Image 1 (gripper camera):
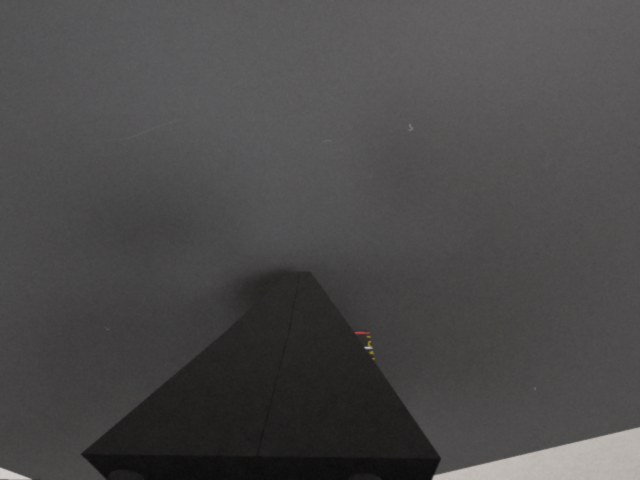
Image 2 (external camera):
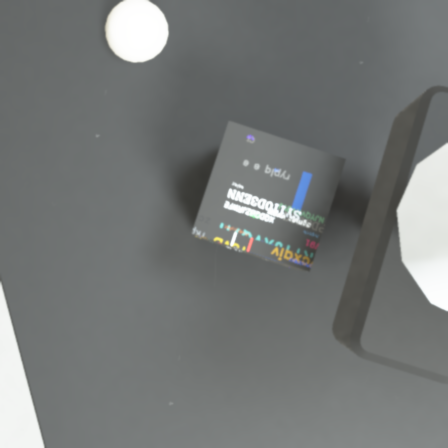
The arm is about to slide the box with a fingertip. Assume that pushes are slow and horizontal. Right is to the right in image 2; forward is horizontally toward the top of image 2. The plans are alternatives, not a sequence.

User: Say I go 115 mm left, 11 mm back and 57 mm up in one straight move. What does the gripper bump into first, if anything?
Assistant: The box

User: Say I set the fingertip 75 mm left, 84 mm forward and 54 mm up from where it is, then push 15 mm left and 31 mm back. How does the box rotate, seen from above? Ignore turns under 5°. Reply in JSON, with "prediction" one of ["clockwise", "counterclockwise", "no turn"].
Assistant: {"prediction": "counterclockwise"}
